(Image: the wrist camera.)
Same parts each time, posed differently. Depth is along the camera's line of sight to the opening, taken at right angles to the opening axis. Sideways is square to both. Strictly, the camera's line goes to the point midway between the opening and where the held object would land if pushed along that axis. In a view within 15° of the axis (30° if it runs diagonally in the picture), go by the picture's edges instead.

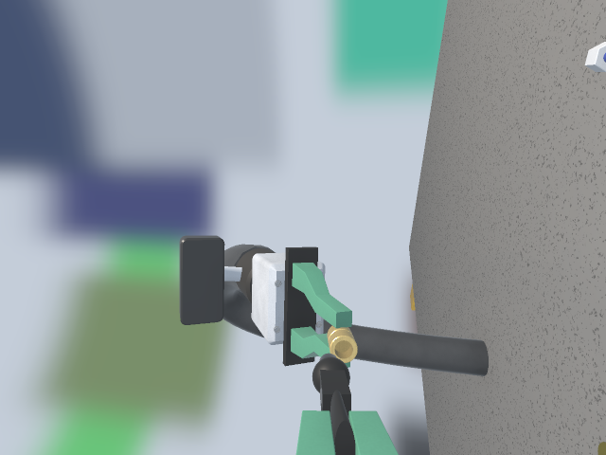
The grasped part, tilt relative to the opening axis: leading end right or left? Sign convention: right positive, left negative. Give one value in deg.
0
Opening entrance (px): (343, 349)

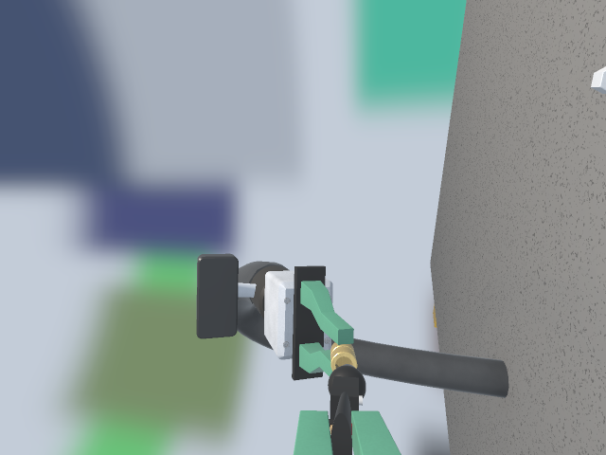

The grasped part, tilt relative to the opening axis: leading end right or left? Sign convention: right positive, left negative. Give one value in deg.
5
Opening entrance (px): (344, 365)

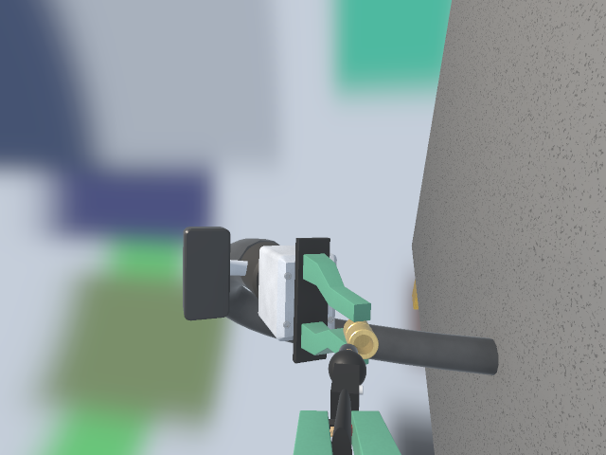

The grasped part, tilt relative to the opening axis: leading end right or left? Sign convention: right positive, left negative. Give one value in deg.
10
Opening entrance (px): (363, 344)

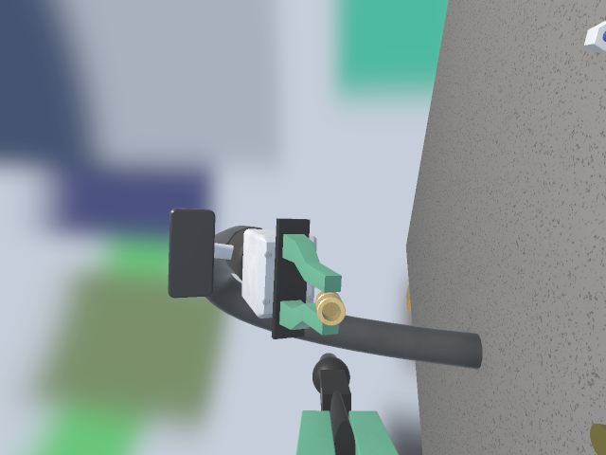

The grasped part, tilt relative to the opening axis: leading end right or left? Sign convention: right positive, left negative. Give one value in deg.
0
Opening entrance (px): (331, 311)

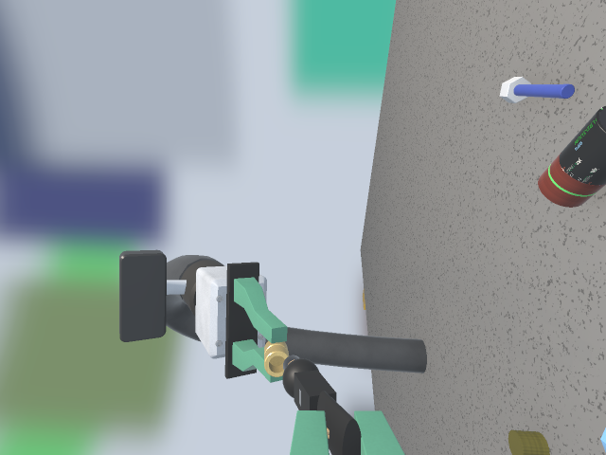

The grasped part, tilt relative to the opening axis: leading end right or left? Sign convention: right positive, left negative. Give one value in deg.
-10
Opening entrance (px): (277, 364)
